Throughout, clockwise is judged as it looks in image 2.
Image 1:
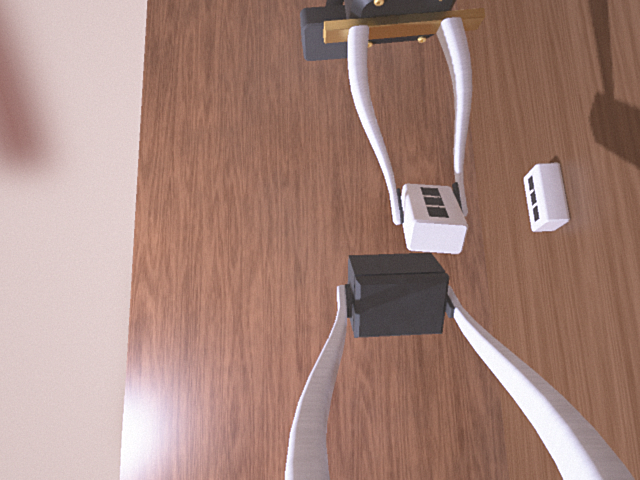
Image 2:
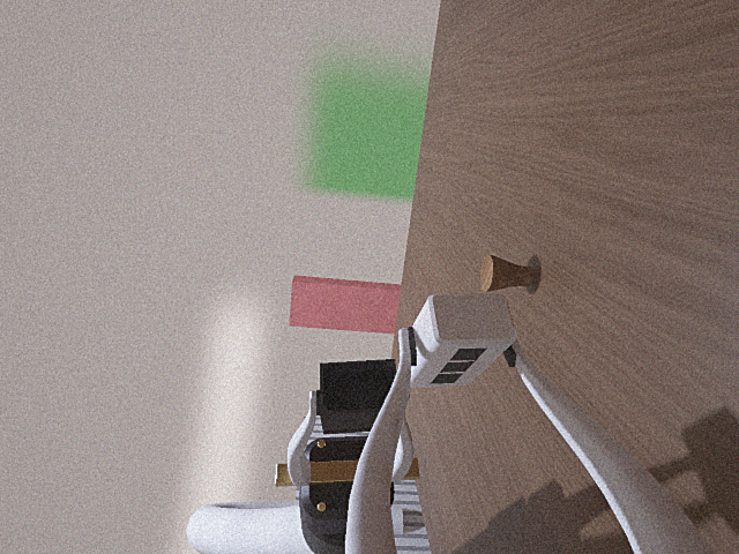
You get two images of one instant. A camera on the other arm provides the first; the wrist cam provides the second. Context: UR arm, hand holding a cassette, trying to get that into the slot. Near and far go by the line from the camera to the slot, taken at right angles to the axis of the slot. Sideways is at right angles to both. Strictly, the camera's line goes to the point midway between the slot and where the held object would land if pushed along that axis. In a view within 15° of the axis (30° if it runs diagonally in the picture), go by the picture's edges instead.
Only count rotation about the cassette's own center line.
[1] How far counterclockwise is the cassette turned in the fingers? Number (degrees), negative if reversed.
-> 6
